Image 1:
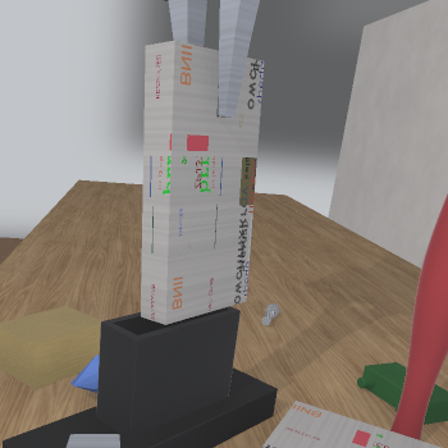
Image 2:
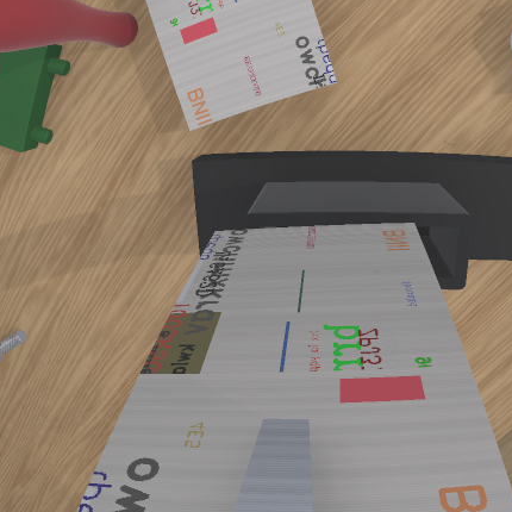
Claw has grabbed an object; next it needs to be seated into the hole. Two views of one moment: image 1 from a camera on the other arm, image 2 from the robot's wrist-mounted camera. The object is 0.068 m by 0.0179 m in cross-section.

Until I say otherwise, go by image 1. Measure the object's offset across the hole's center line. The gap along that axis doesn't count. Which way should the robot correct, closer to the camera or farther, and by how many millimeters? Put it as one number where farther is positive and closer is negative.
-11 mm
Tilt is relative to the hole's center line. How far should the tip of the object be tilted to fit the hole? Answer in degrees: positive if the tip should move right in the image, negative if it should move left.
-3.3°
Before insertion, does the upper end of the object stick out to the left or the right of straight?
left
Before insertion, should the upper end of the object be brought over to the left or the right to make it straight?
right
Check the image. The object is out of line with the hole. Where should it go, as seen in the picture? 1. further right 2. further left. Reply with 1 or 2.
2
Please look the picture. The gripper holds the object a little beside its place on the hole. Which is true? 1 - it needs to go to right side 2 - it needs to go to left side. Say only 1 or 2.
2
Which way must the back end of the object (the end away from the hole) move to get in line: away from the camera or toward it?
Toward it
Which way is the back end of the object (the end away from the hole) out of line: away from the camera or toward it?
Away from the camera
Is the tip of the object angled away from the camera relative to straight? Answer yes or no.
no
